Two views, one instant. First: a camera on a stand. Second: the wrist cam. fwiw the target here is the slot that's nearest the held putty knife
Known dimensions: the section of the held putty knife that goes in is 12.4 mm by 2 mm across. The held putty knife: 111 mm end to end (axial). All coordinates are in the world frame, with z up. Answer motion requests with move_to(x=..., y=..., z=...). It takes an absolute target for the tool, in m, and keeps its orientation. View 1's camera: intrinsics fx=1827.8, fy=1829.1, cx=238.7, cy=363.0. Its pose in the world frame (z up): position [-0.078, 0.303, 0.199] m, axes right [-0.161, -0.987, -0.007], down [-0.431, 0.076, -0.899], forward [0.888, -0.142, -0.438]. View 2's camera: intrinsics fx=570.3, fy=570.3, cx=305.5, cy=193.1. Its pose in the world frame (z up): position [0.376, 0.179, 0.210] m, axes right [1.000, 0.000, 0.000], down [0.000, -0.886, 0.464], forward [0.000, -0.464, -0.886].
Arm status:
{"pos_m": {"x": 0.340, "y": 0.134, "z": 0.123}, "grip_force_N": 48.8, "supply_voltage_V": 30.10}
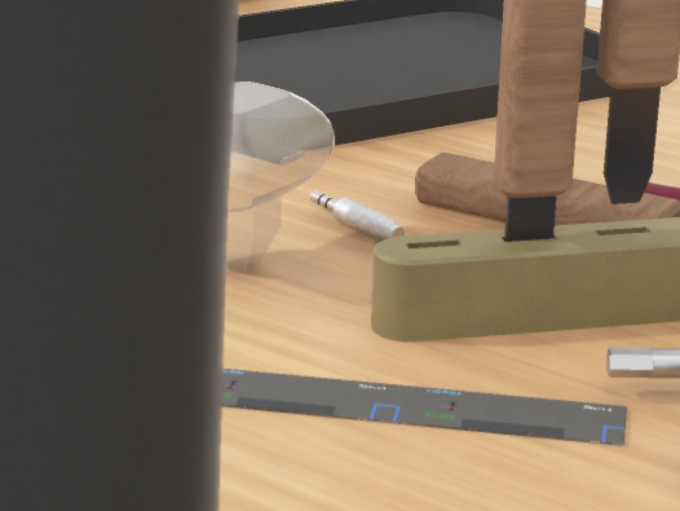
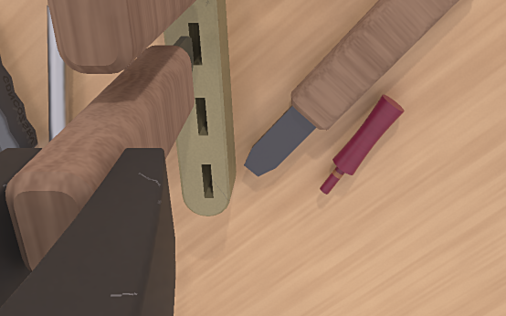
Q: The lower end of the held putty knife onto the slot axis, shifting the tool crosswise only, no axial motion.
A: move_to(x=0.340, y=0.134, z=0.123)
